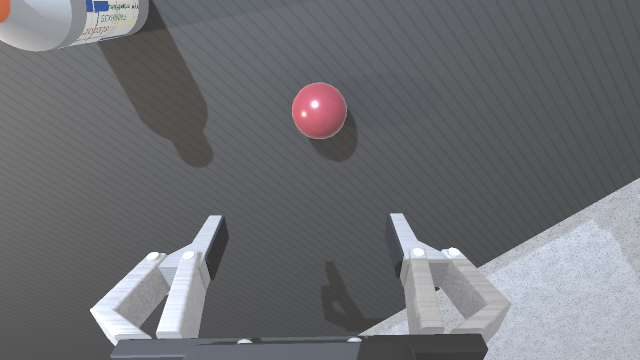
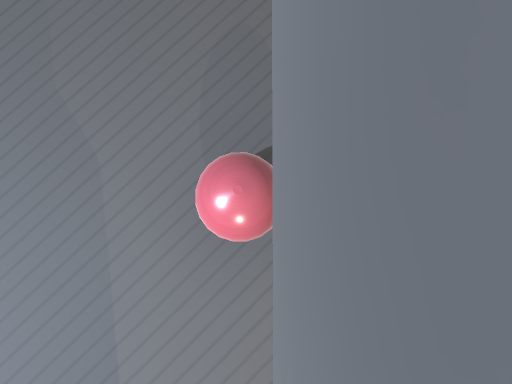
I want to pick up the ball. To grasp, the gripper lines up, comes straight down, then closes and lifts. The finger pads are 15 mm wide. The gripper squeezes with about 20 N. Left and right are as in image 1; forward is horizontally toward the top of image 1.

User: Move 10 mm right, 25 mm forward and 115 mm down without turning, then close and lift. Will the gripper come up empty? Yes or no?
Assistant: No

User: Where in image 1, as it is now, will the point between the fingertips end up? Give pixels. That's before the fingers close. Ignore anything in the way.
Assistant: [321, 110]

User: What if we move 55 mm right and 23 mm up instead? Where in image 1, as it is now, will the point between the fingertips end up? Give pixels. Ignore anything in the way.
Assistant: [423, 257]

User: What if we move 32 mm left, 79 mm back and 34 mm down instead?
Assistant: [268, 278]

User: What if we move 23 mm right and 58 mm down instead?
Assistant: [341, 171]

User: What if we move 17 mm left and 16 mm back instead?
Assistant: [276, 247]
